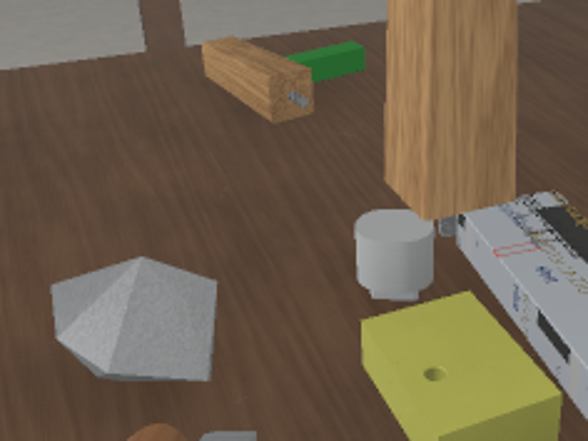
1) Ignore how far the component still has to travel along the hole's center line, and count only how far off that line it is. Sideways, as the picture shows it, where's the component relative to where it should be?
Too far right
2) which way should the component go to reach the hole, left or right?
left
